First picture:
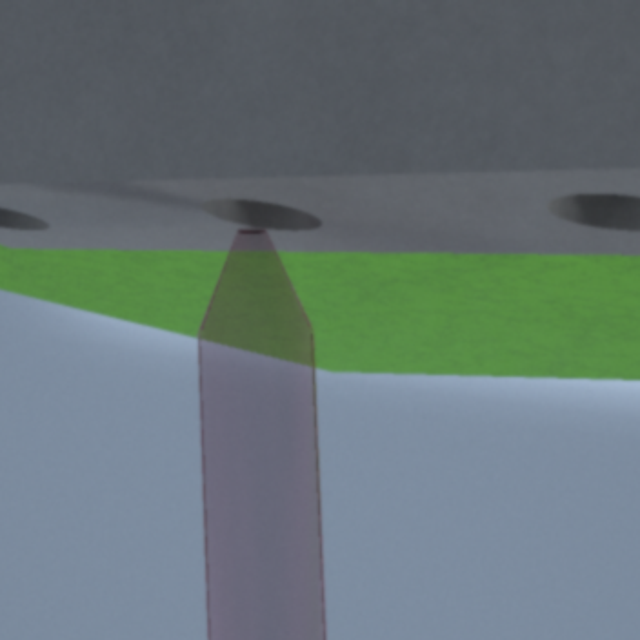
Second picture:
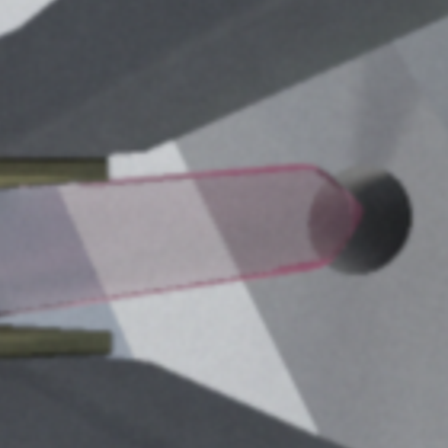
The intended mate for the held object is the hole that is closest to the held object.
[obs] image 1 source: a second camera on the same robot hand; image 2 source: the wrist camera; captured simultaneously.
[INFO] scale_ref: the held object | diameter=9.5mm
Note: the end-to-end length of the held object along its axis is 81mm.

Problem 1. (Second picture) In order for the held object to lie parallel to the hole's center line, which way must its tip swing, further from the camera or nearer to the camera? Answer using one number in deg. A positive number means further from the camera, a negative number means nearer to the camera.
-4
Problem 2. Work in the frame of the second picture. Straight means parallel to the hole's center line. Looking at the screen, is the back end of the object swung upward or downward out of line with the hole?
downward
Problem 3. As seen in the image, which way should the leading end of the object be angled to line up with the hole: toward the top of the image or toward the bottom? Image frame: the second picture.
bottom
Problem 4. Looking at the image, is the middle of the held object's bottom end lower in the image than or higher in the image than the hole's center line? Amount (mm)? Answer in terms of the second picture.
higher, 0.6 mm
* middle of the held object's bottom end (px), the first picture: (251, 230)
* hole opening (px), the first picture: (261, 215)
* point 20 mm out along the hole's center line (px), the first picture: (227, 453)
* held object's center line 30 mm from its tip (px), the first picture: (265, 593)
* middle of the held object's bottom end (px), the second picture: (350, 211)
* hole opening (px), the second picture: (359, 220)
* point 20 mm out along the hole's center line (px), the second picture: (228, 193)
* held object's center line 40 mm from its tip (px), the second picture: (79, 243)
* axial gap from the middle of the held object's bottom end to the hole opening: 1.4 mm
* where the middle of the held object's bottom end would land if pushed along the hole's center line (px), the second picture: (358, 213)
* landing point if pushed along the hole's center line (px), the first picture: (254, 214)
